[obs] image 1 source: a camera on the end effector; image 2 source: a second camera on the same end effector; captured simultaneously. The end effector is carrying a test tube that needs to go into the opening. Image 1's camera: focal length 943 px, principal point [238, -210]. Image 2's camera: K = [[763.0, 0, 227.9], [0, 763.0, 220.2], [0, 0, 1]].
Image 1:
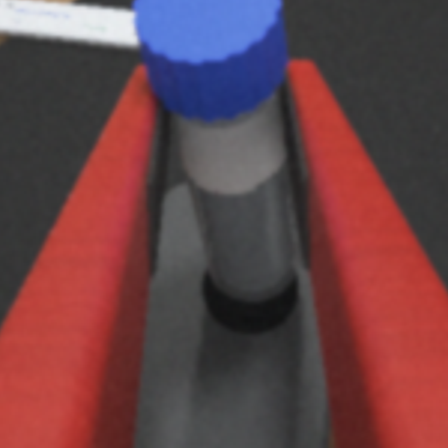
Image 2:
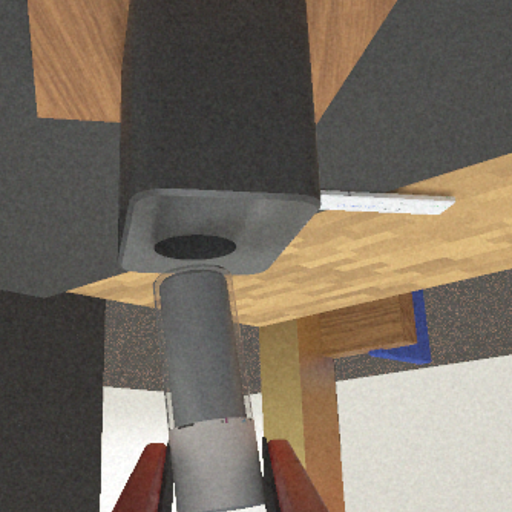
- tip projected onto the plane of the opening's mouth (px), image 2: [191, 250]
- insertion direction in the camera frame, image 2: [-0.03, -0.94, 0.34]
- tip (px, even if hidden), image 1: [254, 257]
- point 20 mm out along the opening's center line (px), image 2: [196, 333]
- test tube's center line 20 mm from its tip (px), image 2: [202, 362]
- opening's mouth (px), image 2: [195, 248]
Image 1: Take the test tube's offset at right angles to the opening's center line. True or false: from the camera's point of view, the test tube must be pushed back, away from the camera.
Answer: False
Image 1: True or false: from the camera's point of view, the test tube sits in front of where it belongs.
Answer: False
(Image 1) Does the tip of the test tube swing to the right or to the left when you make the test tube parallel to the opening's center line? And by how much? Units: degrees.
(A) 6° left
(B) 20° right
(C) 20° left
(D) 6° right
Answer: A
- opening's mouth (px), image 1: [250, 286]
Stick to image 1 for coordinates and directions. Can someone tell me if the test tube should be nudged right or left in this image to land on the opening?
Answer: It should be nudged left.
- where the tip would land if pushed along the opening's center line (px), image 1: [254, 277]
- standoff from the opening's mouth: 6.4 mm
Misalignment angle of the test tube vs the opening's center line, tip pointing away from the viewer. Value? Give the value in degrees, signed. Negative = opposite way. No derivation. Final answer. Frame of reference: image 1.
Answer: 3
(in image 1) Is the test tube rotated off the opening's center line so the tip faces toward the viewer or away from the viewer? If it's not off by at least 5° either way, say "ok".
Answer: ok
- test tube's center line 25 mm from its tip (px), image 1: [239, 178]
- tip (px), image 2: [191, 277]
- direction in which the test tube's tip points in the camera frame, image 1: [0.12, 0.83, 0.54]
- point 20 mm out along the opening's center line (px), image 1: [250, 219]
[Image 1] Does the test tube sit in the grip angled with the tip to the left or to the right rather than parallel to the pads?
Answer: right
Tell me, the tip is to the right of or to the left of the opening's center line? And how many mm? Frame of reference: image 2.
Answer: 0.9 mm left
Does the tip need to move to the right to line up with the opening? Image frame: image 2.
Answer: yes
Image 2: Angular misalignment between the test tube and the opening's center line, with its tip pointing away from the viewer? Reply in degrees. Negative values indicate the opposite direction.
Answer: 3
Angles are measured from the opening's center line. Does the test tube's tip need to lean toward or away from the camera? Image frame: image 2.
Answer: It needs to lean toward the camera.
